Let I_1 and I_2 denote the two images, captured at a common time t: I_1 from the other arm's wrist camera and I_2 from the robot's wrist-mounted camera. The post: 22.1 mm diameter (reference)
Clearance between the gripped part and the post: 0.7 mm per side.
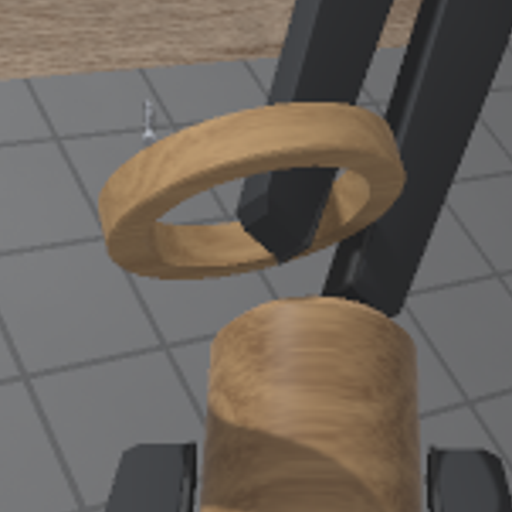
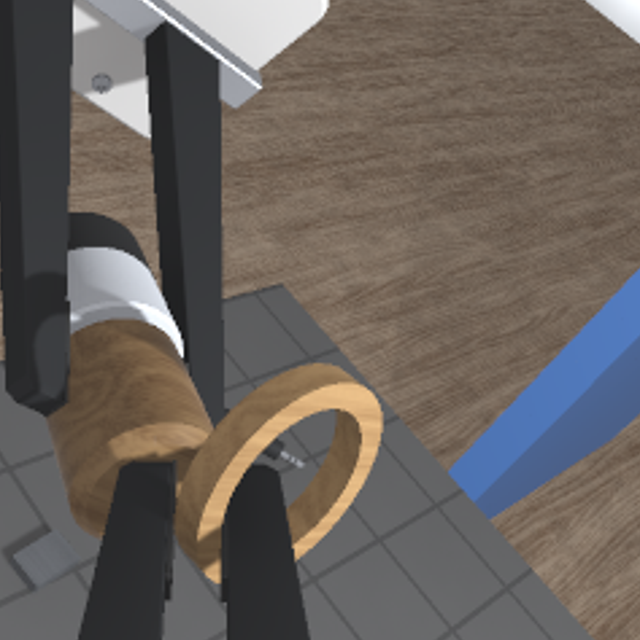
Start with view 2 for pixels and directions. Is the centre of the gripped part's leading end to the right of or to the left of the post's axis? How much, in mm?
Right, 15.6 mm

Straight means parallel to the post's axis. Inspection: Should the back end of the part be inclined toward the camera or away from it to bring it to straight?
The back end should be inclined 7° toward the camera.

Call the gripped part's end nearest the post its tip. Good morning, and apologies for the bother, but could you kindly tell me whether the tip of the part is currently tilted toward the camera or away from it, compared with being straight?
Toward

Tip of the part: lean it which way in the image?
Right

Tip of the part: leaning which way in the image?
Left

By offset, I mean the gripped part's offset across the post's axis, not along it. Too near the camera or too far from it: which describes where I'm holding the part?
Too near the camera.

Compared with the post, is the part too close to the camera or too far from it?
Too close

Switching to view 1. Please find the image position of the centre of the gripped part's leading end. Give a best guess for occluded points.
[259, 219]

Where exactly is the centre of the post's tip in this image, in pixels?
[314, 339]

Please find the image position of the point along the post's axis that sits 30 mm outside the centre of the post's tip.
[318, 118]

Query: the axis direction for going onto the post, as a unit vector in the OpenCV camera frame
[-0.01, 0.80, -0.61]

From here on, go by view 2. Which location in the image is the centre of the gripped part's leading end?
[269, 464]

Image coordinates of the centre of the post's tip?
[153, 496]

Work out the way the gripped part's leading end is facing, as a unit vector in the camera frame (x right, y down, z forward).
[-0.61, -0.45, 0.65]

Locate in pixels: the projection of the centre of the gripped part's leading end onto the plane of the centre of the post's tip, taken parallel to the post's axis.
[255, 436]

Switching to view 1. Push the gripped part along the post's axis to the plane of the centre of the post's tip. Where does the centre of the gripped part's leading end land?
[256, 265]

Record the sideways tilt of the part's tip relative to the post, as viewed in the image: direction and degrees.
Right, 16°
